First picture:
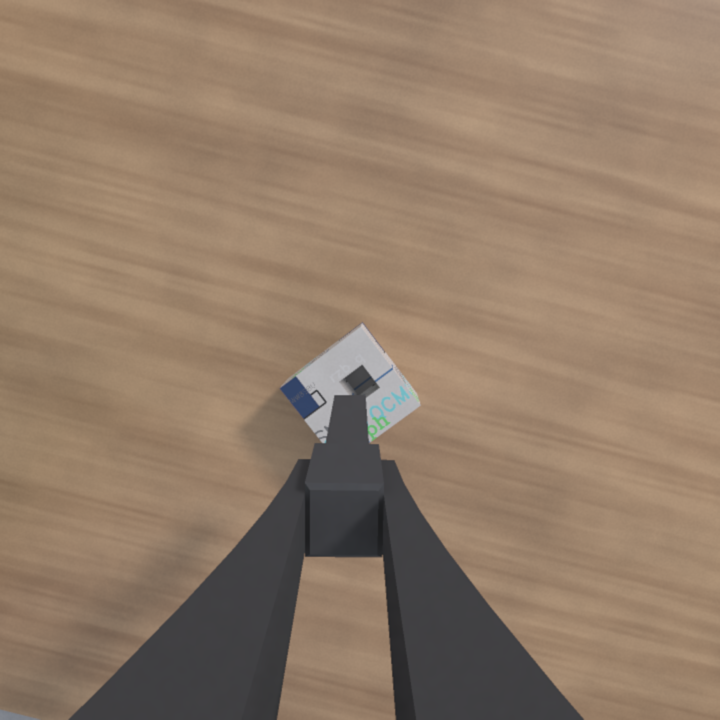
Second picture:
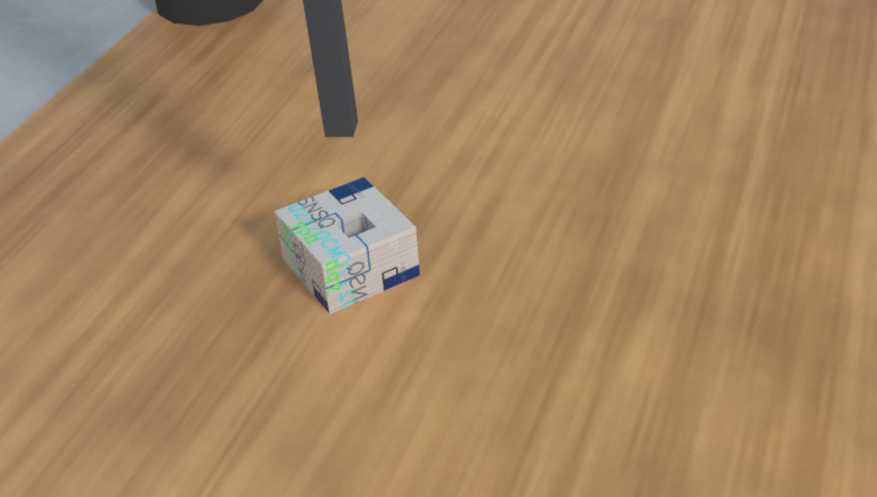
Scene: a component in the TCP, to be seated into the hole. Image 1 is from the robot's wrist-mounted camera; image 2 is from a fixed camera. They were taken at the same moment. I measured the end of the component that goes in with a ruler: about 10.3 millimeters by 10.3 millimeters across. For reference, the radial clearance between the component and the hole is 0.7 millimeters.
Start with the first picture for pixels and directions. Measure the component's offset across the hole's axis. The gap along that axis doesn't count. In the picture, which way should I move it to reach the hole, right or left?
right
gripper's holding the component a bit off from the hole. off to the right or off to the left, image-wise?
to the left
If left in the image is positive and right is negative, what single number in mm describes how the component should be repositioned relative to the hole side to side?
-1.7 mm
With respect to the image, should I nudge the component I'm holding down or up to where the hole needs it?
up
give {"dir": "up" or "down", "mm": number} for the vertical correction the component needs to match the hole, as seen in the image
{"dir": "up", "mm": 0.8}
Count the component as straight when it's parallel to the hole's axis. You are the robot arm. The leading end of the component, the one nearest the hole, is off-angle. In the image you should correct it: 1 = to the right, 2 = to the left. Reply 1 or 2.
1
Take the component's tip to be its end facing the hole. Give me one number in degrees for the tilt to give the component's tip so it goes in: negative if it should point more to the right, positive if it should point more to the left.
-2°
